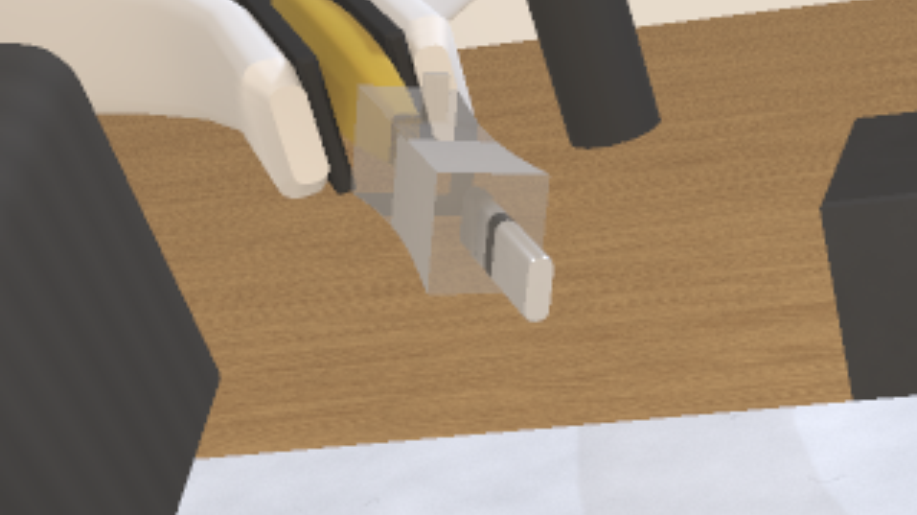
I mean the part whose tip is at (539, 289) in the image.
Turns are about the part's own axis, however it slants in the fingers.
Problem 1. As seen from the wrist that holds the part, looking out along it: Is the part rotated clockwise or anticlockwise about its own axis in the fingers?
anticlockwise
